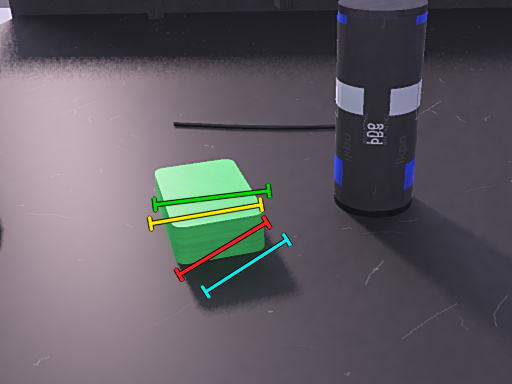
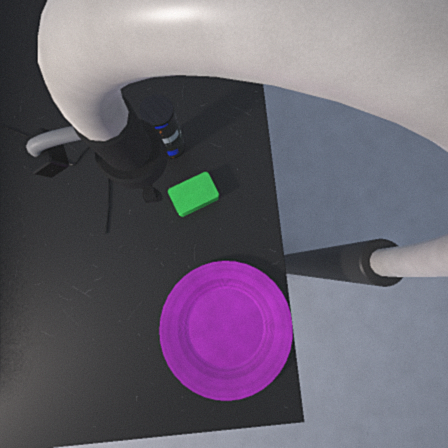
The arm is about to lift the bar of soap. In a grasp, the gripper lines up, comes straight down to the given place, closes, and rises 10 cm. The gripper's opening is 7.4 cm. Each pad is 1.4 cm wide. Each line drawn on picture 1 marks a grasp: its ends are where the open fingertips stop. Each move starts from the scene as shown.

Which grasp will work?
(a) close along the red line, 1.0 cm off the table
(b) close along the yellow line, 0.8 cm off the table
(b)

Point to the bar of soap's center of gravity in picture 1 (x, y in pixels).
(207, 207)
